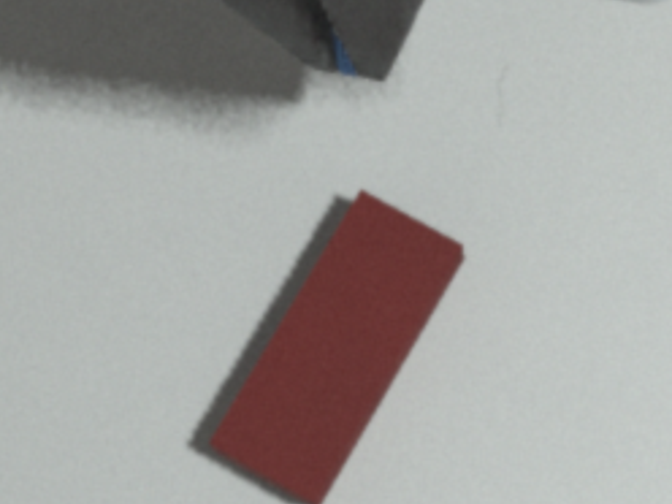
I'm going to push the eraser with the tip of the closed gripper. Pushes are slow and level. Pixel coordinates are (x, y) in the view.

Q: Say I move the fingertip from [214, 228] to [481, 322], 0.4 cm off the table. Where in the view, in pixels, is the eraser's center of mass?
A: [339, 349]

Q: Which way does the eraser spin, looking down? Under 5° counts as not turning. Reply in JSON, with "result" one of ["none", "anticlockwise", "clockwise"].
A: {"result": "clockwise"}
